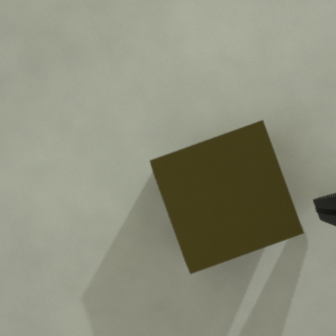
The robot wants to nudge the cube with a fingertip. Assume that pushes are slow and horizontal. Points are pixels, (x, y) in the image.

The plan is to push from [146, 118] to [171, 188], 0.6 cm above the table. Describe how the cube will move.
It slides, and turns counterclockwise by about 15° (seen from above).
